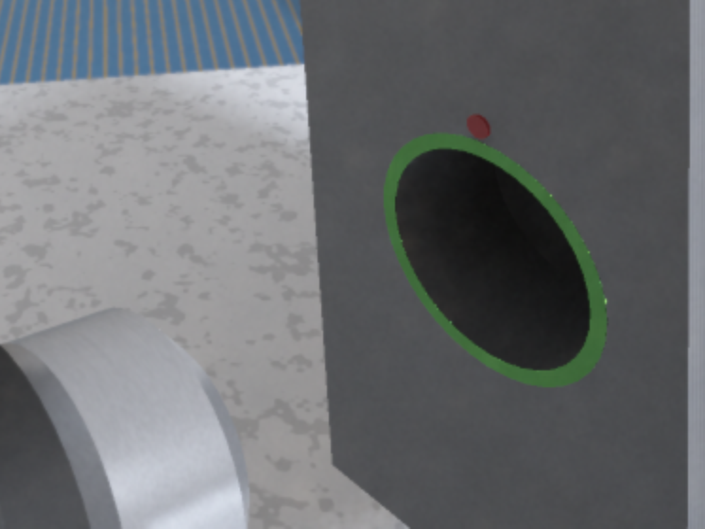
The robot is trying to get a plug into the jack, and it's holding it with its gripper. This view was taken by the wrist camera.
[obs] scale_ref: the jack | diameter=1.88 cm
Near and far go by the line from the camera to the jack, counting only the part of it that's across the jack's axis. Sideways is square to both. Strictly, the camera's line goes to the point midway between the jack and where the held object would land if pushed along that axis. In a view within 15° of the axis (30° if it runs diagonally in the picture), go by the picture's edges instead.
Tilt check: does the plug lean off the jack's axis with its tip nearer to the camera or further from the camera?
Further
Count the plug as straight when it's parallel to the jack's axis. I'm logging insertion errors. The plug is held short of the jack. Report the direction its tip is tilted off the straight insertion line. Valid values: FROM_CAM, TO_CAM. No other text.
FROM_CAM
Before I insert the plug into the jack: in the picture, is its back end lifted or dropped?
Lifted
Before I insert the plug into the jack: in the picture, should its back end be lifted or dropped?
Dropped
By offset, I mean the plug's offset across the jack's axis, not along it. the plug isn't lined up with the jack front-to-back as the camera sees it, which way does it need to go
back, away from the camera
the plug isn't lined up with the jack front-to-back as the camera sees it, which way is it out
forward, toward the camera
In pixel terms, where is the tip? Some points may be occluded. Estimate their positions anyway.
[183, 440]
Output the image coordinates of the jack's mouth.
[484, 256]
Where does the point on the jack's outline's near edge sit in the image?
[552, 216]
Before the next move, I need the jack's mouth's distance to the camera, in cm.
11.0 cm
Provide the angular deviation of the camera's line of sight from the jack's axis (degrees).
49°
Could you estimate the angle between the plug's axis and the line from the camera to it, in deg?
59°
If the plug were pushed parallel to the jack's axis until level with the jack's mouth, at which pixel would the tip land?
[511, 243]
